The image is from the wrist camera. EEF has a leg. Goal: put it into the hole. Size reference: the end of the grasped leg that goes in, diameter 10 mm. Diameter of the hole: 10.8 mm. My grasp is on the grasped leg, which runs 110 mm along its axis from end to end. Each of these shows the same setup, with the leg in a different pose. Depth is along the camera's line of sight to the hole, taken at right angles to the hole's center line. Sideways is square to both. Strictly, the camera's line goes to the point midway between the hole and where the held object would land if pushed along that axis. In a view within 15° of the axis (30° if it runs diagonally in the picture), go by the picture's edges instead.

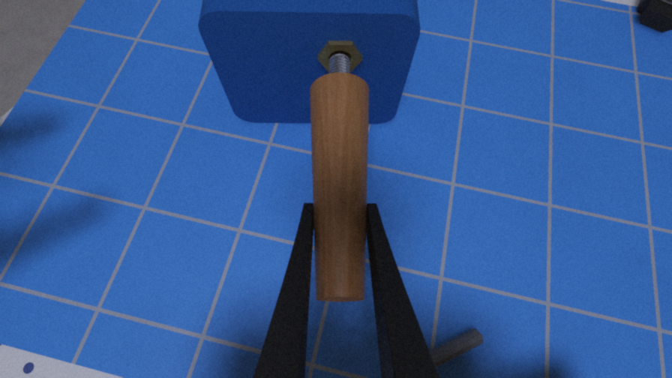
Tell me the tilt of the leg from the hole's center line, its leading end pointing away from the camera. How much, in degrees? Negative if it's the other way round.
0

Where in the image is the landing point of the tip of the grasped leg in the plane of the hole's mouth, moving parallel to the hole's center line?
[339, 59]

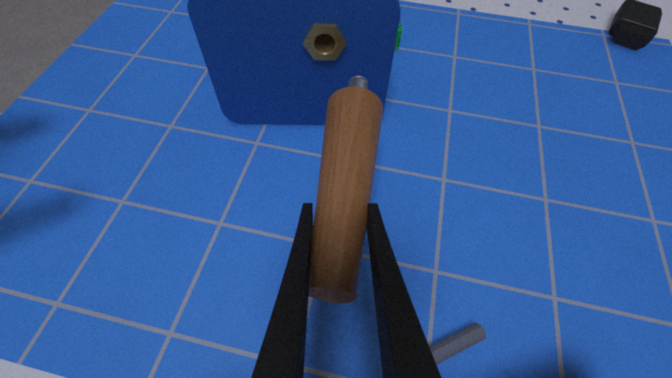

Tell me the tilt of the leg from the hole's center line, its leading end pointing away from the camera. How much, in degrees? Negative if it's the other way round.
0

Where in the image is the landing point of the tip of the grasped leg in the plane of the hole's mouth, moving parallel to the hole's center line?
[357, 69]

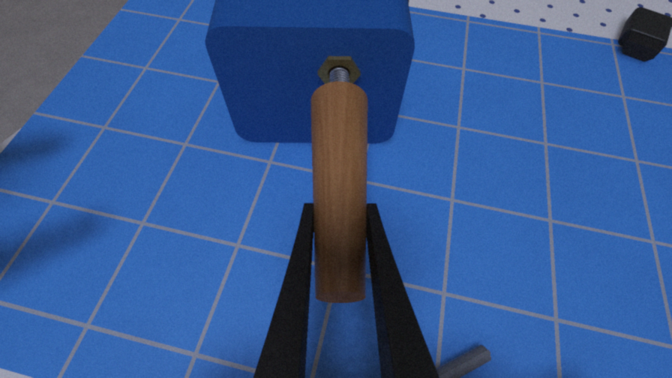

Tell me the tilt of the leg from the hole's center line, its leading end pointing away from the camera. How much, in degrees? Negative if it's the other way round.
0

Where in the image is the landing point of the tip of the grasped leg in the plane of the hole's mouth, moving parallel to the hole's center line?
[339, 74]

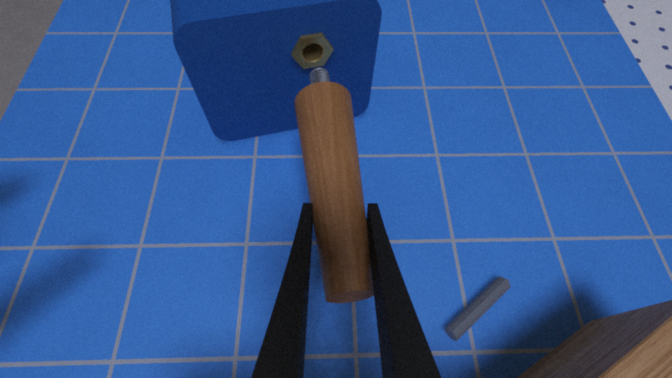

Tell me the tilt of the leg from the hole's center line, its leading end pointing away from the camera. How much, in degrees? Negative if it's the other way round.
2

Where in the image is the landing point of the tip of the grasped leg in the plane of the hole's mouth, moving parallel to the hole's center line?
[313, 58]

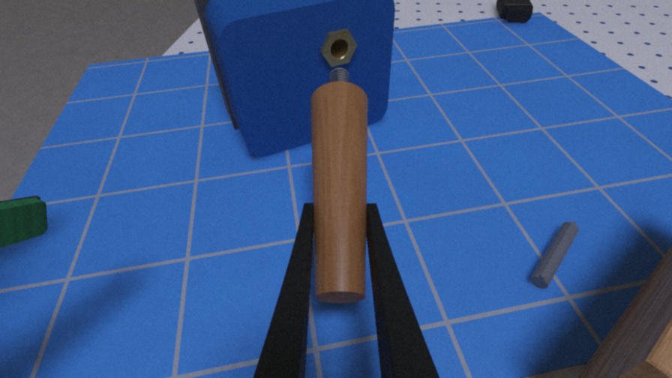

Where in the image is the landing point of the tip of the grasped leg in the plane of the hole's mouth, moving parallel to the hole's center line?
[319, 53]
